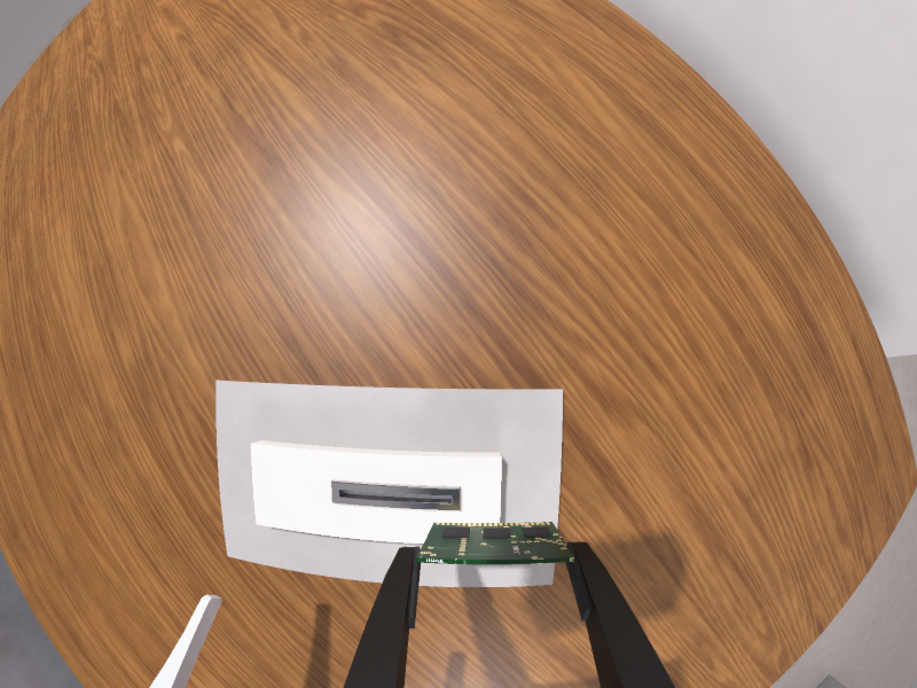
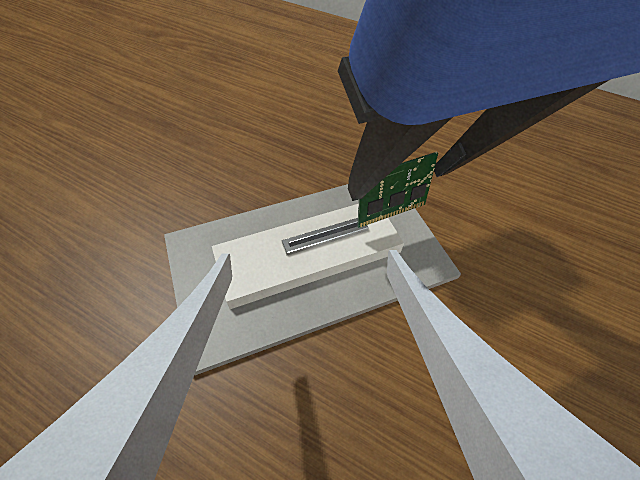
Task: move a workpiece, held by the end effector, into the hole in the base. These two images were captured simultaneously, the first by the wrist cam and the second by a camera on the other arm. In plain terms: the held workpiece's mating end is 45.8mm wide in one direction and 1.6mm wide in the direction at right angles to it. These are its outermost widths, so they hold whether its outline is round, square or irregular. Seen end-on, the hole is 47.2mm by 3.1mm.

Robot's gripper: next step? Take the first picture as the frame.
Swing the workpiece's back end 4° right and 4° farther from the camera, pivoting on its leading end. Move the workpiece 40.7 mm left and 0.9 mm closer to the camera. Then push it straight in.
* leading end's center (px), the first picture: (493, 524)
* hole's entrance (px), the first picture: (393, 497)
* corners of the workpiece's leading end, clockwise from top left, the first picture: (435, 521), (551, 521), (551, 525), (435, 525)
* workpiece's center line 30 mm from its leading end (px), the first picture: (494, 551)
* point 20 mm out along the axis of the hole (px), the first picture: (383, 513)
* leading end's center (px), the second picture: (391, 215)
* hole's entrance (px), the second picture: (325, 233)
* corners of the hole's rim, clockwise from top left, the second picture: (288, 242), (359, 221), (361, 224), (290, 246)
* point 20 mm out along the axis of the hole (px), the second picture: (327, 212)
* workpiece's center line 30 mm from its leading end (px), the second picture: (397, 178)
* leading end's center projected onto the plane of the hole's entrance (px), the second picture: (389, 224)
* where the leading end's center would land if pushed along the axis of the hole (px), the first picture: (491, 517)
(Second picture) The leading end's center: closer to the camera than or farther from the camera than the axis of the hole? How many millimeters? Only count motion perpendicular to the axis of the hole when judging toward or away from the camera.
farther, 15.8 mm
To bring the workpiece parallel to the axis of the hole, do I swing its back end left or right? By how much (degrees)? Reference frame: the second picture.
right, 5°
